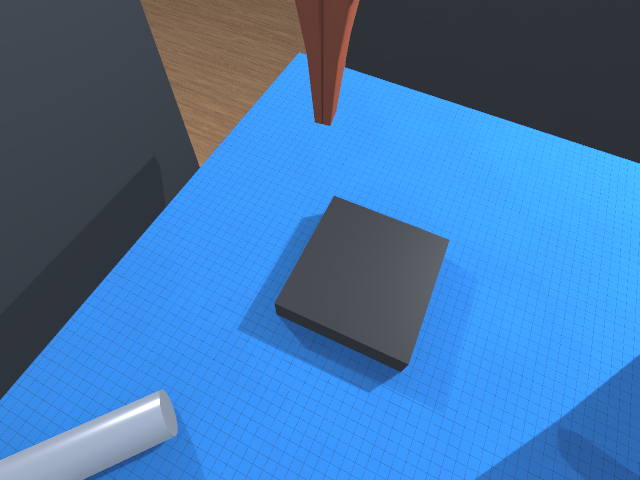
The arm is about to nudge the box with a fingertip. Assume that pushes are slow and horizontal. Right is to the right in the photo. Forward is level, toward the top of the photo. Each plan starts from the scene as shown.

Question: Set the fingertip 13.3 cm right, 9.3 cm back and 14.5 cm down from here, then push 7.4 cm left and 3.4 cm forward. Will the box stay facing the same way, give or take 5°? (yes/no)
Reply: yes

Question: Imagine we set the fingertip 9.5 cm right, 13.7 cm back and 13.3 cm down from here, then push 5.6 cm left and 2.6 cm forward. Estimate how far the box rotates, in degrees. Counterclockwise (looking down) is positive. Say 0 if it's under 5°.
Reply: -19

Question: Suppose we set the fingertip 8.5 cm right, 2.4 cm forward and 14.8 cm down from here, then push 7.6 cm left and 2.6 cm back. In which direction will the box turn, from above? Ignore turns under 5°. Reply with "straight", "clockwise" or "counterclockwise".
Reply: counterclockwise

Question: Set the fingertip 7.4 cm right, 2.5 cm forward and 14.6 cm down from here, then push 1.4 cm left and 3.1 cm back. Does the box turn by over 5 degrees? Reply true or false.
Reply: false

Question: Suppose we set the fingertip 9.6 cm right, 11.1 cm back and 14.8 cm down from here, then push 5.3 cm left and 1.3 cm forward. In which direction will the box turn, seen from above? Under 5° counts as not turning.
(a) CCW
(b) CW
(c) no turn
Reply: b

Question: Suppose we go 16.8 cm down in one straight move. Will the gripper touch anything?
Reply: Yes

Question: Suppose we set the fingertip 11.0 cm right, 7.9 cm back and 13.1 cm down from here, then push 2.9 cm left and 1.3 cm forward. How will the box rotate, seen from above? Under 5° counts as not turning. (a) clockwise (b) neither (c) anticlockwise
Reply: b
